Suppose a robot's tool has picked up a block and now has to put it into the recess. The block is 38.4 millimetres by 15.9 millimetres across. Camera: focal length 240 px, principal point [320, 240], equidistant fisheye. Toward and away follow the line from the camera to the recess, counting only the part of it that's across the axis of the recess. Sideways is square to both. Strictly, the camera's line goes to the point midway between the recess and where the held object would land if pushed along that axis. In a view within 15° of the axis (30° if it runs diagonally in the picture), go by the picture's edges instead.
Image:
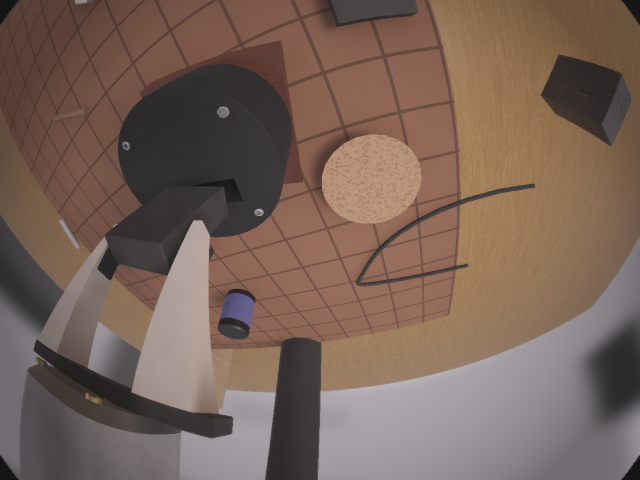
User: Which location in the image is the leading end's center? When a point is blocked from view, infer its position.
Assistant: [197, 199]

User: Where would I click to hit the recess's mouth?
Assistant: [210, 194]

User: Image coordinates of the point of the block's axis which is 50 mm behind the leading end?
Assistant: [138, 251]

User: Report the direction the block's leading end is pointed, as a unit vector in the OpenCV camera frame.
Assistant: [0.13, -0.55, 0.82]

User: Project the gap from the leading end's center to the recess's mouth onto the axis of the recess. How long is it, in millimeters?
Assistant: 13 mm

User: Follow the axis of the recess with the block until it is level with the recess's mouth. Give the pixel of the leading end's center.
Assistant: [205, 184]

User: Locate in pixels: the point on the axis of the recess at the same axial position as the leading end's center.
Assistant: [203, 208]

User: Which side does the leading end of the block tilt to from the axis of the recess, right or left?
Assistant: Right

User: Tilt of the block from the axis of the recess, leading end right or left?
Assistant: Right

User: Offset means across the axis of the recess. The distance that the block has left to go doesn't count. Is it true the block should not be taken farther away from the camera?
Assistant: No

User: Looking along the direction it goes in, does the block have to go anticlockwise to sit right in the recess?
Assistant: Yes

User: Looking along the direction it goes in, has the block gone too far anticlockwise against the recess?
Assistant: No

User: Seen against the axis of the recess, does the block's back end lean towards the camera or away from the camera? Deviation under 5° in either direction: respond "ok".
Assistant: Towards

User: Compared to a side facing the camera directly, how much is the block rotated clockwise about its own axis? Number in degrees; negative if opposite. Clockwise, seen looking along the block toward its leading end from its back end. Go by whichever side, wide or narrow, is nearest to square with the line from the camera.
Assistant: 31

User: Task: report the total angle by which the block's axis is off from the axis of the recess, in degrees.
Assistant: 18°
